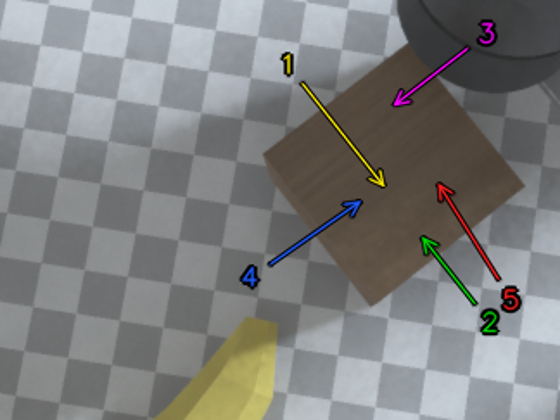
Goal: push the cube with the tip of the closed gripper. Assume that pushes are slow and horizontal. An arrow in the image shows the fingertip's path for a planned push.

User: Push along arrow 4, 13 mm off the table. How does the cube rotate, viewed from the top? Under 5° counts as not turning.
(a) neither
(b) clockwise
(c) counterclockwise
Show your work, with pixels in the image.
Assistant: The push goes from [270, 264] to [359, 202].
In the image, it goes mostly right.
The center of mass is at [388, 181]. Projected to the push's height, it's at [386, 187].
The push's line passes through the center of mass.
Pushing right, through the center of mass, slides it with almost no turn.
Answer: a
